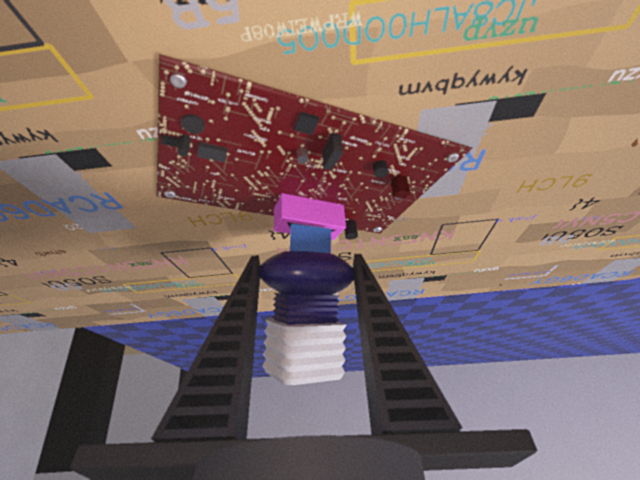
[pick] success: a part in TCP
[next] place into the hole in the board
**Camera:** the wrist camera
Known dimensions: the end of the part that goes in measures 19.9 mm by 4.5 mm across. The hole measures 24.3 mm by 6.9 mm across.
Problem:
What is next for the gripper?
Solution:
Swing the part's back end 5° right and 23° to the near side, pivoting on its tip. Roll it 7° counterclockwise, as seen from its back end. Move the part 5.6 mm to the far side. Then push it straight in.
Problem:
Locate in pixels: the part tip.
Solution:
(309, 226)
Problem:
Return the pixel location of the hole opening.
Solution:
(309, 229)
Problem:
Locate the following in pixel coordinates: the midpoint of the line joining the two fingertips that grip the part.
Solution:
(306, 261)
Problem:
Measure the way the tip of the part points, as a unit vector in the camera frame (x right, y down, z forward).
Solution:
[0.04, -0.99, 0.10]
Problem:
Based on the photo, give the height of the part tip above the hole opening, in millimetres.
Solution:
1.7
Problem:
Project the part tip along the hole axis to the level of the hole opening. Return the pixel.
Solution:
(309, 223)
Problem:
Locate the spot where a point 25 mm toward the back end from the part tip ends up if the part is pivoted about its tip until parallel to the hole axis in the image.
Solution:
(312, 280)
